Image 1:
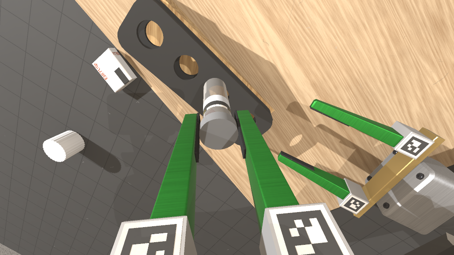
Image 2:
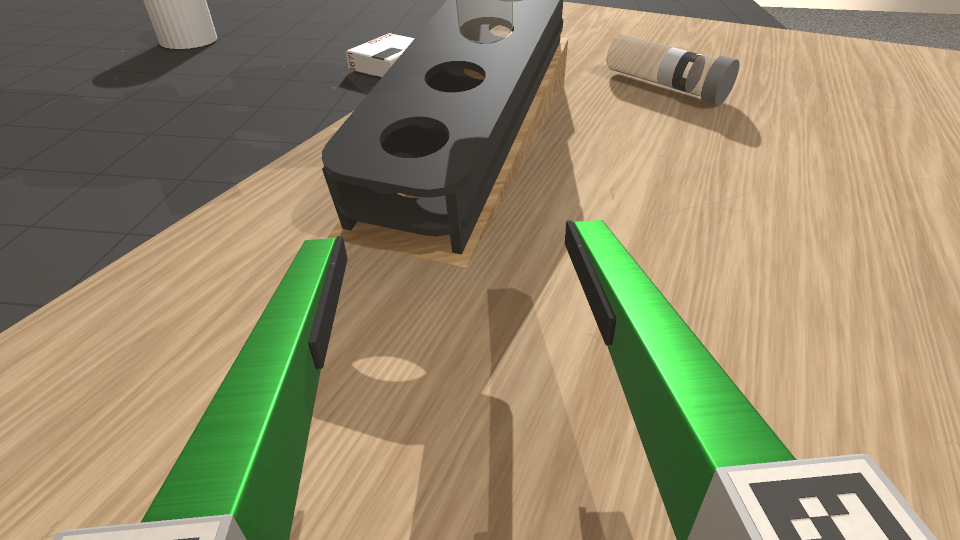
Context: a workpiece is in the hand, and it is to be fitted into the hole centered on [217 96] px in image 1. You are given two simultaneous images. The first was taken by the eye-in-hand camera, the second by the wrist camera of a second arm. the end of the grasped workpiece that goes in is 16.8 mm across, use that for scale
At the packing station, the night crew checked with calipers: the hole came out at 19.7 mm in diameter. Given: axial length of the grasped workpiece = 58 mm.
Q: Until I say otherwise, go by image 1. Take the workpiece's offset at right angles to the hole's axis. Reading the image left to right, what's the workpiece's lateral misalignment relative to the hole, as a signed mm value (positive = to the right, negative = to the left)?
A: -4.0 mm

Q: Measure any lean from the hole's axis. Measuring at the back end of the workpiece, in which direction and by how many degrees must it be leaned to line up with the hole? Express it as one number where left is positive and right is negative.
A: +9°

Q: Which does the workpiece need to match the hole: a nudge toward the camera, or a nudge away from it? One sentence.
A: It needs a nudge away from the camera.

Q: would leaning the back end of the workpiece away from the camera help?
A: no
